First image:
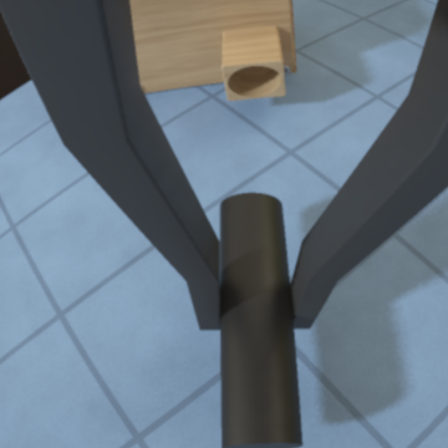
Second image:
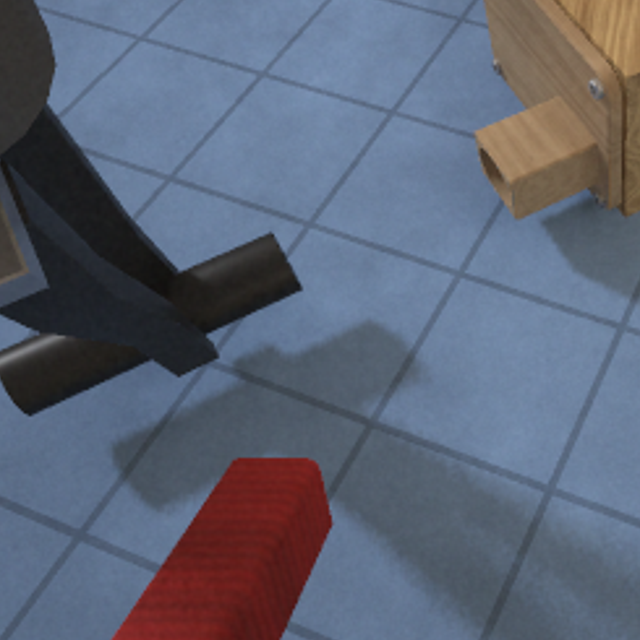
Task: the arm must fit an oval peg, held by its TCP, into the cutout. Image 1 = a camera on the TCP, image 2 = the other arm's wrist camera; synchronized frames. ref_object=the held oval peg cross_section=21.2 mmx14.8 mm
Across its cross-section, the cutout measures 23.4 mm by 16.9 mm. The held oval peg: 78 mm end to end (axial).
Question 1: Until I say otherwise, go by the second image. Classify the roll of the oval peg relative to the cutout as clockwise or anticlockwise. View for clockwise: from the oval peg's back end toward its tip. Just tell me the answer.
Clockwise
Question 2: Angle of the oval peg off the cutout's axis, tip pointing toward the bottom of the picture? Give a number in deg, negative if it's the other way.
-1
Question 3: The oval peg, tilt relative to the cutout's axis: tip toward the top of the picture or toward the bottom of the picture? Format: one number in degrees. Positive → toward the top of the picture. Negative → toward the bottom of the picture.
+1
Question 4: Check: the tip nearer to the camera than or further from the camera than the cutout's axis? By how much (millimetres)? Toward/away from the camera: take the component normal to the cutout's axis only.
3.2 mm further
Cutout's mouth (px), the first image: (254, 81)
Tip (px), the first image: (251, 206)
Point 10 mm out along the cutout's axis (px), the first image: (255, 95)
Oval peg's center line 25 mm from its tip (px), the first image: (254, 270)
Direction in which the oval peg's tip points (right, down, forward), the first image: [-0.02, -0.86, 0.50]
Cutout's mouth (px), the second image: (495, 176)
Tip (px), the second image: (287, 260)
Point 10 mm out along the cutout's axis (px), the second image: (467, 189)
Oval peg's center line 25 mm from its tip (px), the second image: (205, 297)
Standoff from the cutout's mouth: 69.2 mm
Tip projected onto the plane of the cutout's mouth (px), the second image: (490, 171)
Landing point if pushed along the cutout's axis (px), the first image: (246, 84)
